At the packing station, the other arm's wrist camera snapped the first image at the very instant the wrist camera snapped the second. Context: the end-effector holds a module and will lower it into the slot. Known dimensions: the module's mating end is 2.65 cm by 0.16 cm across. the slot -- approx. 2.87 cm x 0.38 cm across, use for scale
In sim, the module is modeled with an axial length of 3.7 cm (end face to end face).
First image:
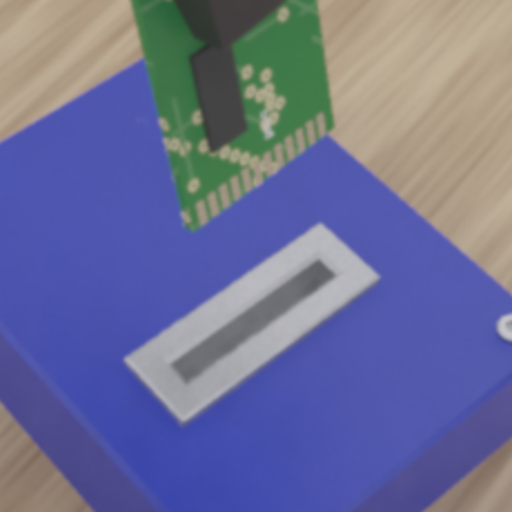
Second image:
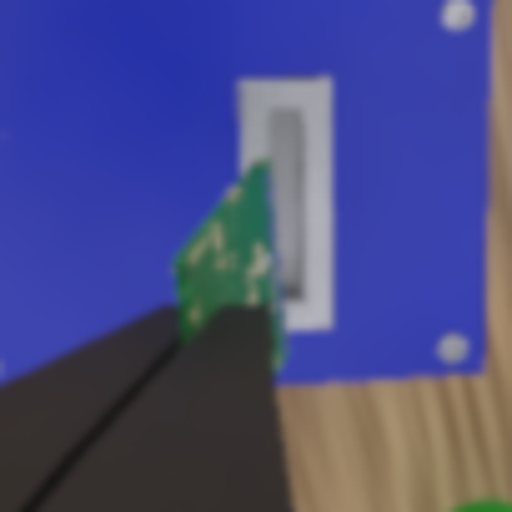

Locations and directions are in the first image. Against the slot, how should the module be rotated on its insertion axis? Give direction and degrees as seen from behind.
Clockwise 4°
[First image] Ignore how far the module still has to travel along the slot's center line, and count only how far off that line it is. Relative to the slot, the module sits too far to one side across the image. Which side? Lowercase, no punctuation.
left
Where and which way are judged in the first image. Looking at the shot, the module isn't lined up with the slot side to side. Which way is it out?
Left
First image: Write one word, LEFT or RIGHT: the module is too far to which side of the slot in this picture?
LEFT
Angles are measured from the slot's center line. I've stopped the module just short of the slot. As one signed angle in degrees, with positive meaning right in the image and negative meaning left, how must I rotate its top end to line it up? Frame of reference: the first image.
12°
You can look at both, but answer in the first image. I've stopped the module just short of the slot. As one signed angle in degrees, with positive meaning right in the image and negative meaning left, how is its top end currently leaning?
-12°
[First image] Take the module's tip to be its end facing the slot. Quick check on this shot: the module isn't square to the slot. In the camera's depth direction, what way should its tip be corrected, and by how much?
Away from the camera, 13°
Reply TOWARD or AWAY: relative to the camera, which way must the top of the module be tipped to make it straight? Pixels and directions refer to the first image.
TOWARD
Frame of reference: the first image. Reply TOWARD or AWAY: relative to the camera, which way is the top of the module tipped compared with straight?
AWAY
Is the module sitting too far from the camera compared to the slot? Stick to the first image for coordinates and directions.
Yes
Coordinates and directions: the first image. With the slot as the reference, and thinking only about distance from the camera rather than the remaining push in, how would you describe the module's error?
Further from the camera than the target
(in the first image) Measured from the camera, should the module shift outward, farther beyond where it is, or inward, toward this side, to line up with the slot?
Inward
